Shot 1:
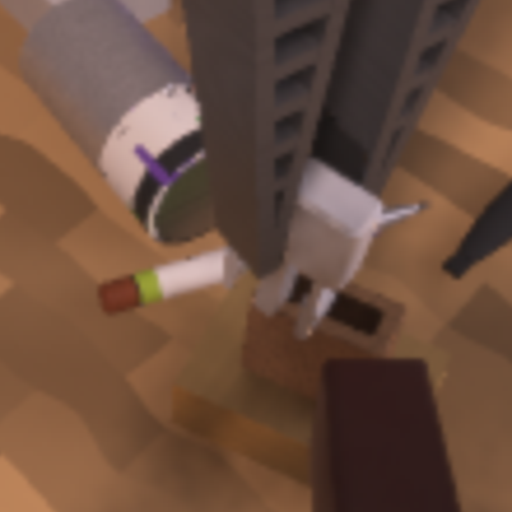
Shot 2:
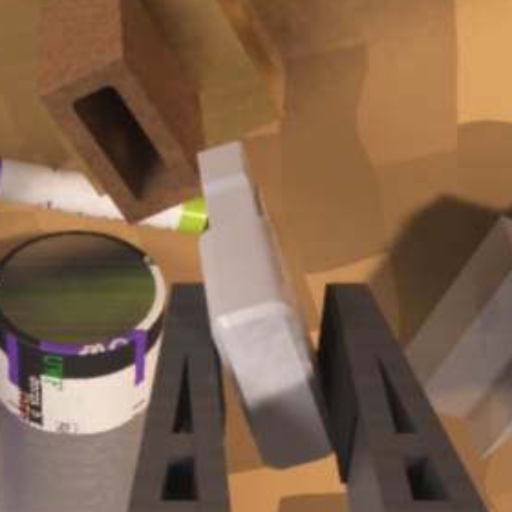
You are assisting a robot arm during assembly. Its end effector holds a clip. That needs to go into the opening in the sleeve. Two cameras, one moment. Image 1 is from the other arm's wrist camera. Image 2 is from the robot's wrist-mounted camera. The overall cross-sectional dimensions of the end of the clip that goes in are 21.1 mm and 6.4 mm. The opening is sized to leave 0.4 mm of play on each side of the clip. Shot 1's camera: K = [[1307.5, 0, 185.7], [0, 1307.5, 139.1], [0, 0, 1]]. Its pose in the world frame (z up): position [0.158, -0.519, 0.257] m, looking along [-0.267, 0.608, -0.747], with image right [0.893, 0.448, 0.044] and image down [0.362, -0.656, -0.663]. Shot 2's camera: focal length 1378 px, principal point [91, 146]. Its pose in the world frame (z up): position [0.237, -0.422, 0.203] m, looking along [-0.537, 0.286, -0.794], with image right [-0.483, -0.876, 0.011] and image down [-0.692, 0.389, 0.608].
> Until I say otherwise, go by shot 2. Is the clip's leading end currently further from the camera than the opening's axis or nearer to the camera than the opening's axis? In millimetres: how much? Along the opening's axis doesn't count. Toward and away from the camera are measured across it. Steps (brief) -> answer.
Shot 2: tip at [238, 200], opening at [126, 145]
Shot 1: tip at [271, 300], opening at [329, 302]
Let g be the gap along the axis, d the offset away from shot 2's camera, and s the offset to the right in shot 2
s ≈ 15.3 mm
In shot 2 it looks 8.5 mm out along the axis: 0.61 g + 0.79 d - 0.05 s = 8.5
In shot 1 it looks -10.7 mm across the axis (right is positive): -0.83 d - 0.56 s = -10.7
Solving: g = 11.9 mm, d = 2.6 mm
Answer: Further, 2.6 mm

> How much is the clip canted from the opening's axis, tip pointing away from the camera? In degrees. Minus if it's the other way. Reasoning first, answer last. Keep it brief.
If it were straight, the clip would be seen about 40° from end-on
It's seen about 34° from end-on
Its back end leans 40 - 34 = 6° nearer to the camera, so its tip points further from the camera
Answer: 6

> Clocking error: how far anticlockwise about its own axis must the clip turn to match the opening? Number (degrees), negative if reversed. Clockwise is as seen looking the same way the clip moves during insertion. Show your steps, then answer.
Across its tip, its midline runs from [216, 207] to [260, 193]
Matched to the opening, that would run from [218, 209] to [259, 190]
So it's rolled about 9° clockwise
Answer: 9

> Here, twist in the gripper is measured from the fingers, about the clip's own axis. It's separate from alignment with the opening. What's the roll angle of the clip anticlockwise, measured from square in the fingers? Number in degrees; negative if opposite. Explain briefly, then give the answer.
Across its tip, its midline runs from [216, 207] to [260, 193]
Square in the fingers, that would run from [215, 200] to [261, 200]
So it's rolled about 20° anticlockwise
Answer: 20
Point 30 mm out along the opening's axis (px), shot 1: [349, 209]
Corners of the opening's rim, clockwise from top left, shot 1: [286, 268], [386, 310], [373, 337], [272, 294]
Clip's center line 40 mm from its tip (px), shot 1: [309, 183]
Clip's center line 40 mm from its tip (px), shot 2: [276, 387]
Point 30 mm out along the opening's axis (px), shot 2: [133, 285]
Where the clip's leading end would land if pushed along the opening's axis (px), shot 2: [230, 148]
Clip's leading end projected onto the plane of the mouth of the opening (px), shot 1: [265, 335]
